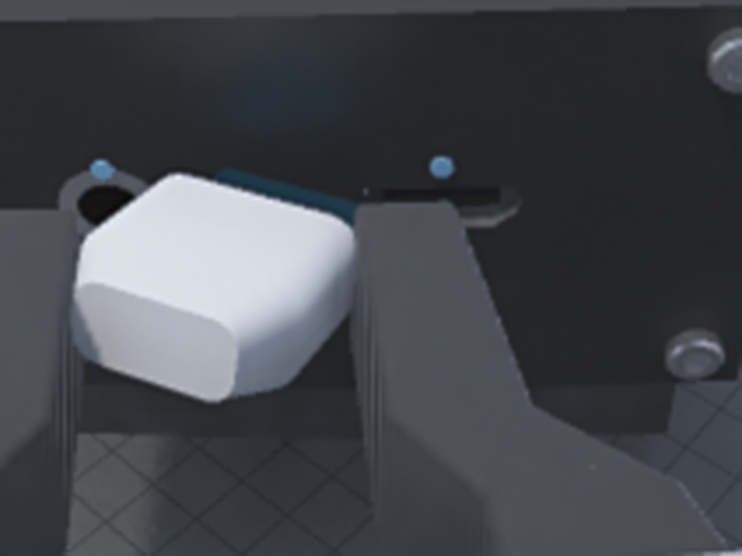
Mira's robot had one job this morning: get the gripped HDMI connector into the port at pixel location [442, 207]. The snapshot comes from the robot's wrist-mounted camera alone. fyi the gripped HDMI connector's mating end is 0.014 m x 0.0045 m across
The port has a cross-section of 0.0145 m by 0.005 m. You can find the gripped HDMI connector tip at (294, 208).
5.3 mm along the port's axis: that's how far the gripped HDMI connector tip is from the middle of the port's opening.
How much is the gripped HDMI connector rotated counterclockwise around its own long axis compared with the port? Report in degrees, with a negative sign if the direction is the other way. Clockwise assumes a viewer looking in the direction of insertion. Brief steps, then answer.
Across its tip, its midline runs from (224, 188) to (367, 227)
Matched to the port, that would run from (224, 195) to (367, 220)
So it's rolled about 6° clockwise
=> -6
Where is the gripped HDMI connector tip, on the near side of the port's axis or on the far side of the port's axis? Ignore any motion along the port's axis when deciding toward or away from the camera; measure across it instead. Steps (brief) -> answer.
Tip at (294, 208), port at (442, 207)
Gap along the axis ≈ 5.3 mm
Pushed straight in, it lands at (298, 168)
Its miss has a component of 33.9 px to the near side
Scale that way ≈ 7.71 px/mm
Offset = 33.9 / 7.71 = 4.4 mm
=> Near side
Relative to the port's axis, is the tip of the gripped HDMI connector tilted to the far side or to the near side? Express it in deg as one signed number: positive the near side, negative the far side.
-21
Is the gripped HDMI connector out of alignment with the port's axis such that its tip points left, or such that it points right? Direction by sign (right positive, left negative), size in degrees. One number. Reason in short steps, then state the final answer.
Tip at (294, 208)
20 mm back along its center line: (198, 298)
If it were straight, that would be at (278, 379)
The difference has a component of 80.7 px left
At about 12.47 px/mm, that's 80.7 / 12.47 = 6.5 mm
Its rear end leans asin(6.5 / 20) = 19° that way, so its tip points right
=> +19
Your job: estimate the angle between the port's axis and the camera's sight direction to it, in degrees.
44°
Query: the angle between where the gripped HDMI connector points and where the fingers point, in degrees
28°
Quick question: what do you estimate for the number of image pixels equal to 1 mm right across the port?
10.5
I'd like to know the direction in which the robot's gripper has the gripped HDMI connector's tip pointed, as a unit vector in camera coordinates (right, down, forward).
[0.44, -0.24, 0.87]
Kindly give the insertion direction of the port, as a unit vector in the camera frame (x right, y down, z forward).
[0.12, -0.60, 0.80]
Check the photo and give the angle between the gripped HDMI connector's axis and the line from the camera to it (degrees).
32°
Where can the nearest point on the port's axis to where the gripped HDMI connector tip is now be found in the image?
(442, 247)
